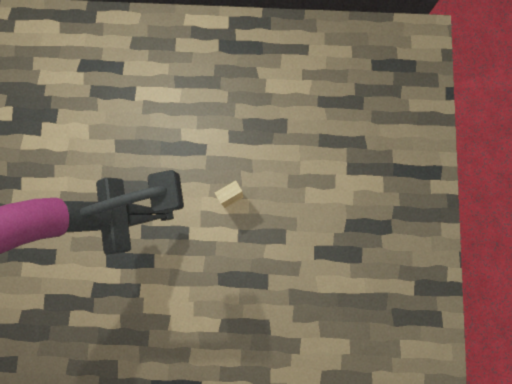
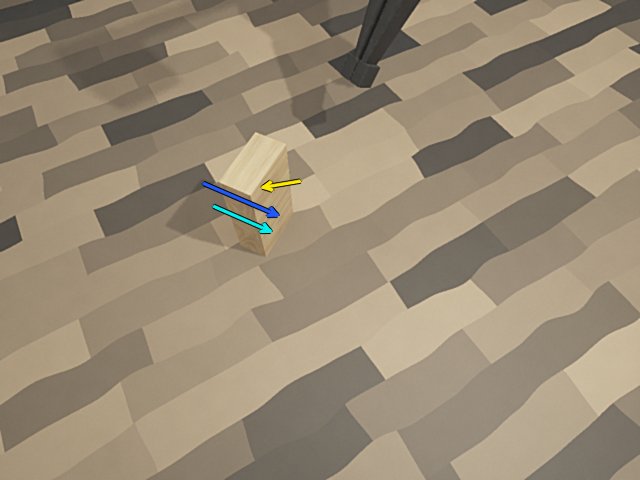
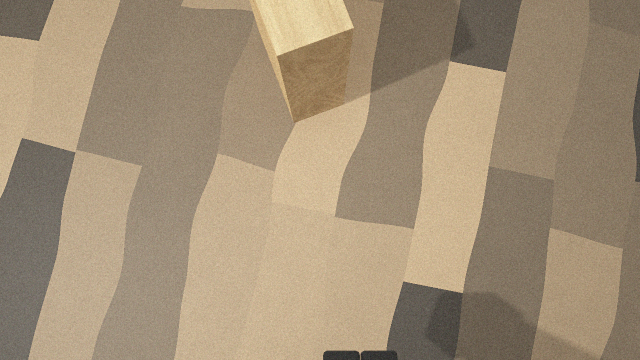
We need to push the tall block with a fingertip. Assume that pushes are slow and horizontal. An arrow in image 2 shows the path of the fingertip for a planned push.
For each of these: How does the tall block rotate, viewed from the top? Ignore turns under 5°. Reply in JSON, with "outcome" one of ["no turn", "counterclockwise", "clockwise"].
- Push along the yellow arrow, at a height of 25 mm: {"outcome": "counterclockwise"}
